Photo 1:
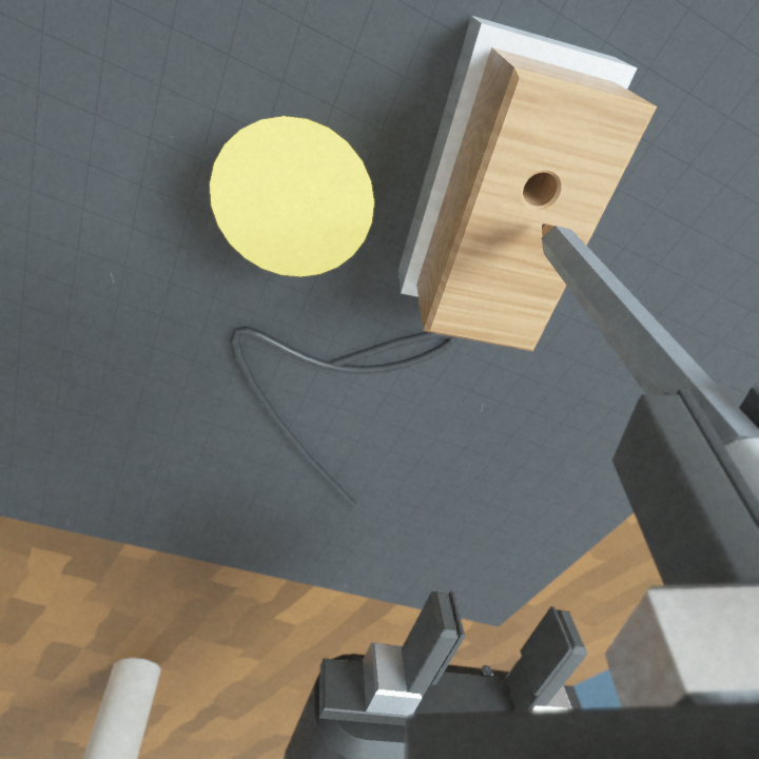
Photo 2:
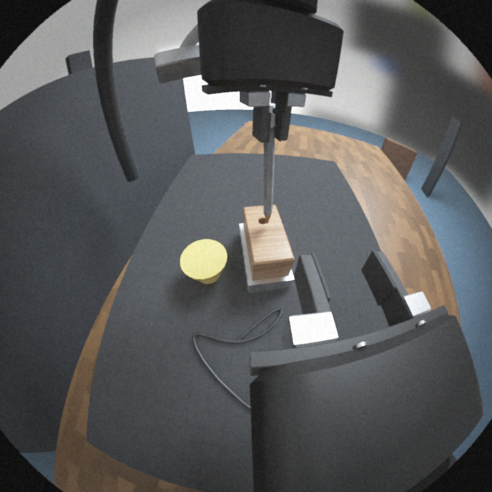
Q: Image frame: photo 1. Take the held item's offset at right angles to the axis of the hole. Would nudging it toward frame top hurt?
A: No
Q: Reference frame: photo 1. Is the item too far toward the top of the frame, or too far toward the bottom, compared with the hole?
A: Too far toward the bottom
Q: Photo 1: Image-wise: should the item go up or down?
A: Up
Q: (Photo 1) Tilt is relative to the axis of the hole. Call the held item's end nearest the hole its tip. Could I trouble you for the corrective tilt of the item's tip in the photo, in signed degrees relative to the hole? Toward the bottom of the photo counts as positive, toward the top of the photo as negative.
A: -5°
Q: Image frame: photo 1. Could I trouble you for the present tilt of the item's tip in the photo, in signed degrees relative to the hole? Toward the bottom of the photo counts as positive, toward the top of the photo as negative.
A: +5°
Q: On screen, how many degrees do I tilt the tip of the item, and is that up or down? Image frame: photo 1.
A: 5°, up
